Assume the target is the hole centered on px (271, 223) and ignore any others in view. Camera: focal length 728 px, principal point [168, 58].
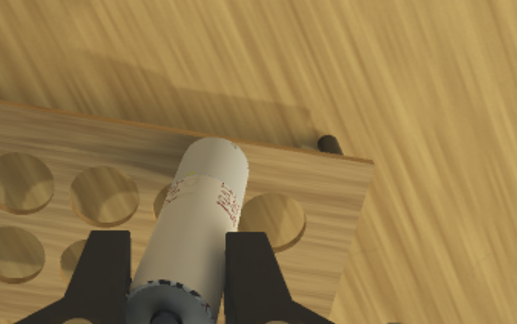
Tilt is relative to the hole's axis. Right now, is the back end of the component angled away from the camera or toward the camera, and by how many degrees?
Toward the camera, 2.7 degrees

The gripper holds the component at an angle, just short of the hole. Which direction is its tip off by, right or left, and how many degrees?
Right, 10.4 degrees

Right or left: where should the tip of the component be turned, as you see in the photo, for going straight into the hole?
left

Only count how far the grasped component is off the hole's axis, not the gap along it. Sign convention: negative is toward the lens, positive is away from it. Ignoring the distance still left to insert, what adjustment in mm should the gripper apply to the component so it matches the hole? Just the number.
18

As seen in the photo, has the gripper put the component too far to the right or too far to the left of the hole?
It has put it too far to the left.
